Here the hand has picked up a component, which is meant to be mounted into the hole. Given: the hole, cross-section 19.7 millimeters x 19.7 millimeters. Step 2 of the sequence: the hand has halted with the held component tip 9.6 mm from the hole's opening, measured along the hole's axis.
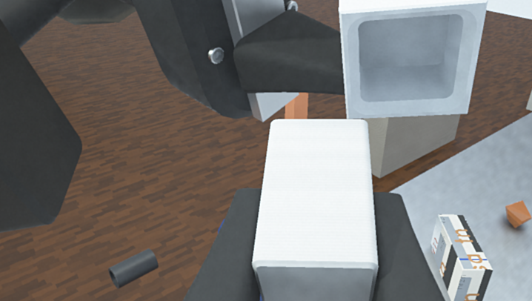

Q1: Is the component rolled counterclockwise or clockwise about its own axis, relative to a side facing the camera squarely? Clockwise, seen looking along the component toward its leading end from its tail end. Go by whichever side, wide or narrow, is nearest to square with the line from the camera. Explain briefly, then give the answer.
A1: Across its leading end, its midline runs from [278, 149] to [361, 149]
Square to the camera, that would run from [278, 148] to [361, 150]
So it's rolled about 2° counterclockwise
Final answer: Counterclockwise
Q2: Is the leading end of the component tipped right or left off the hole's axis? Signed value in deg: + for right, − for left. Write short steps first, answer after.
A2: Leading end at [319, 149]
30 mm back along its center line: [316, 284]
If it were straight, that would be at [310, 279]
The difference has a component of 4.3 px right
At about 6.04 px/mm, that's 4.3 / 6.04 = 0.7 mm
Its tail end leans asin(0.7 / 30) = 1° that way, so its leading end points left
Final answer: -1
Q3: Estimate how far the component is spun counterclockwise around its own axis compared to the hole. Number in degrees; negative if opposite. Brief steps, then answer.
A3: Across its leading end, its midline runs from [278, 149] to [361, 149]
Matched to the hole, that would run from [278, 151] to [361, 147]
So it's rolled about 5° clockwise
Final answer: -5
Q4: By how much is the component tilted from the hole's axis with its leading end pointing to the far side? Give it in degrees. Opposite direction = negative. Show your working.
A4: Leading end at [319, 149]
30 mm back along its center line: [316, 284]
If it were straight, that would be at [310, 279]
The difference has a component of 5.3 px to the far side
At about 3.07 px/mm, that's 5.3 / 3.07 = 1.7 mm
Its tail end leans asin(1.7 / 30) = 3° that way, so its leading end points to the near side
Final answer: -3
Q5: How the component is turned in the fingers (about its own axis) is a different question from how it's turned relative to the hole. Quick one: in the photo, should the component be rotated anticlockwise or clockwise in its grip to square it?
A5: It should be rotated clockwise in its grip.
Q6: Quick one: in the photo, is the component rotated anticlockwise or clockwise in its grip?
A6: It's rotated anticlockwise in its grip.
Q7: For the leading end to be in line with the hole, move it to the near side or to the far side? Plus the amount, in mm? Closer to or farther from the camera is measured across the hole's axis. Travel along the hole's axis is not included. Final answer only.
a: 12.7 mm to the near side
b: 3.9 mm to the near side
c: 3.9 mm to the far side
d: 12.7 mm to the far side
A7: a
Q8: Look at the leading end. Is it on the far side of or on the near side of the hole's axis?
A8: Far side
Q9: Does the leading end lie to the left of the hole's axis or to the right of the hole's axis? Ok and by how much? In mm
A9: 18.6 mm left
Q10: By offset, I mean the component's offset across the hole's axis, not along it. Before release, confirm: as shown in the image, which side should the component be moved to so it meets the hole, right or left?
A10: Right
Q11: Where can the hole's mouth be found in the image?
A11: [408, 67]
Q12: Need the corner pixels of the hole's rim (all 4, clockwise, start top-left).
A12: [357, 26], [466, 18], [454, 103], [360, 108]
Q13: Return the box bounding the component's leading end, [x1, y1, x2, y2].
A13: [274, 119, 364, 176]
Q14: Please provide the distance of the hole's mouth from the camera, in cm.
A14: 9.1 cm
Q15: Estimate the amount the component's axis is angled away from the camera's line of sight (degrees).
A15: 48
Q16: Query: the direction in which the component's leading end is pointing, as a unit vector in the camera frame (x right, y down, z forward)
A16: [0.04, -0.75, 0.66]
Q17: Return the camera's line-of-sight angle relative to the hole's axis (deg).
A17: 35
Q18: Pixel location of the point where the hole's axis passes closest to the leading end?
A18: [413, 97]
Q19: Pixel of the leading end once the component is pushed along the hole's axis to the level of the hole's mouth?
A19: [321, 119]
